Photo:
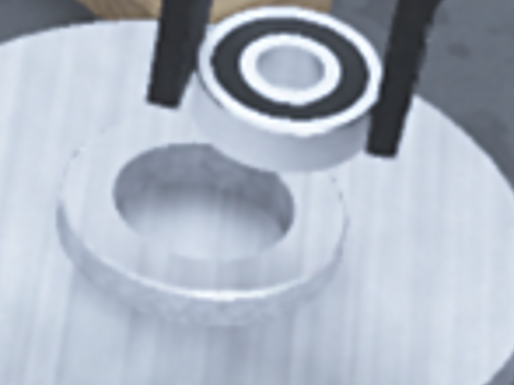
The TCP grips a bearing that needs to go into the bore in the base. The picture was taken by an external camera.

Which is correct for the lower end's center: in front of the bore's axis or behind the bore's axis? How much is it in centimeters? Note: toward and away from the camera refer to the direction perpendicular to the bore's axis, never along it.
In front, 0.35 cm

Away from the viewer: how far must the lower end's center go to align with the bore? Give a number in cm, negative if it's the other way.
0.35

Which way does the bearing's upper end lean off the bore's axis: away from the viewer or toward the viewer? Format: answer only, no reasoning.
Toward

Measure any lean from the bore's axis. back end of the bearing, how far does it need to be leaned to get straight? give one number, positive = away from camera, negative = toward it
+4°

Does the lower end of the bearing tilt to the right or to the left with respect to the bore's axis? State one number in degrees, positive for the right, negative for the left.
0

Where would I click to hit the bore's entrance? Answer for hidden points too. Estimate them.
(203,200)

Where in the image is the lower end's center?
(282,109)

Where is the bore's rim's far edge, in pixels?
(214,144)

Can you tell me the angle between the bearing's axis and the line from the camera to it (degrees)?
48°

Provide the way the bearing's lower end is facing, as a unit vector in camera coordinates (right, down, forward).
[0.01, 0.71, 0.71]

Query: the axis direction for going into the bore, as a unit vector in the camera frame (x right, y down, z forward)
[-0.02, 0.76, 0.65]

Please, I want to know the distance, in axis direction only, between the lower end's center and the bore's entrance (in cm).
1.62 cm

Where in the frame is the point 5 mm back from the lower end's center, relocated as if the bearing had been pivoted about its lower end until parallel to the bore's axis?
(290,70)

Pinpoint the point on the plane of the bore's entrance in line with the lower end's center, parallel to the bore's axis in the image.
(259,231)

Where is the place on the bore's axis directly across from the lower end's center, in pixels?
(225,78)
